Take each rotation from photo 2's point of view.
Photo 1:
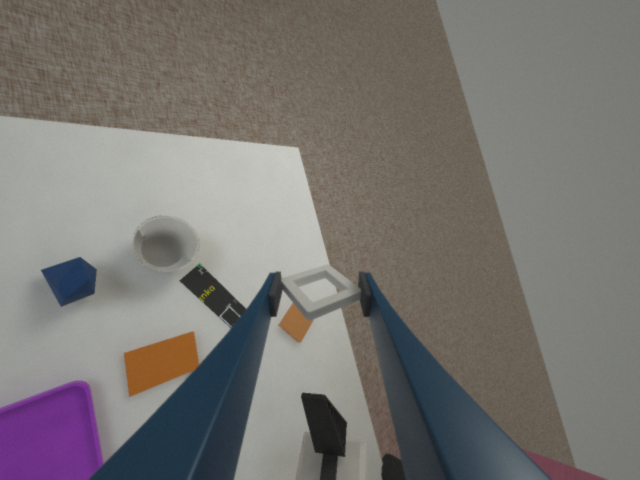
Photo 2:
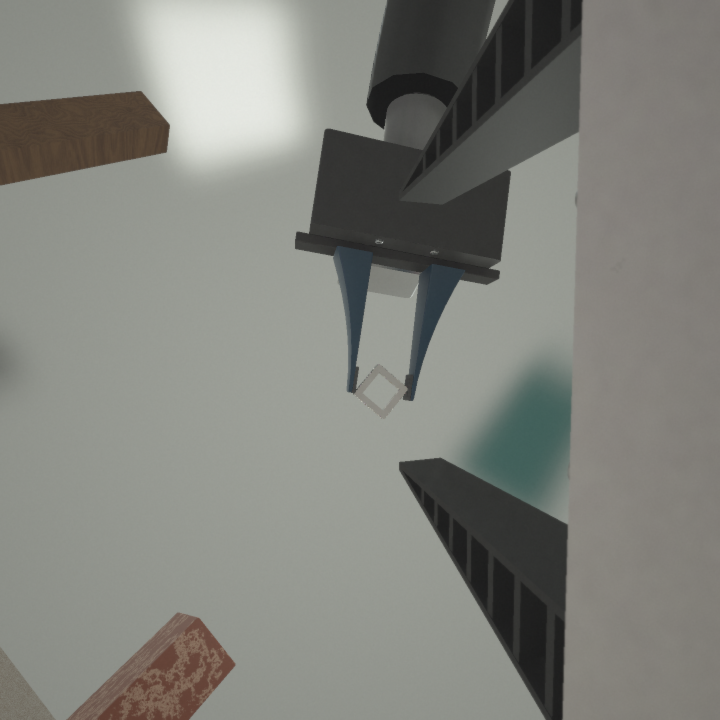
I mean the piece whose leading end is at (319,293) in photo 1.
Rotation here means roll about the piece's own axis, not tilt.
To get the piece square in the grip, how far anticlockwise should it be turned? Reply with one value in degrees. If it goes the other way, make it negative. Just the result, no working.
32
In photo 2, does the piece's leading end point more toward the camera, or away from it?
Toward
